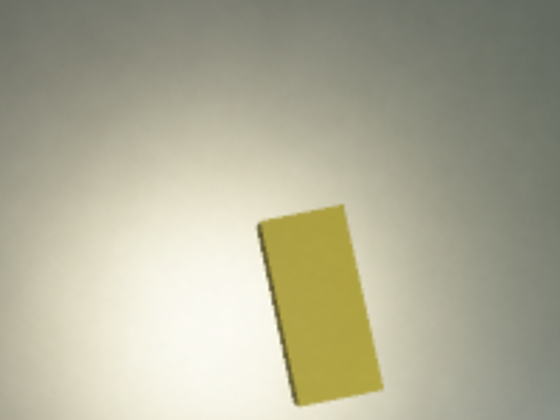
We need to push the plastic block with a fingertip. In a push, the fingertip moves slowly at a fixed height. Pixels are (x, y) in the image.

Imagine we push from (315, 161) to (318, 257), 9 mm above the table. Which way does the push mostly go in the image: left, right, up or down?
down

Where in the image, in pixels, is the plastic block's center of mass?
(317, 305)

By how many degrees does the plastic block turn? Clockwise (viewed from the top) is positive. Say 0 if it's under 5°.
0
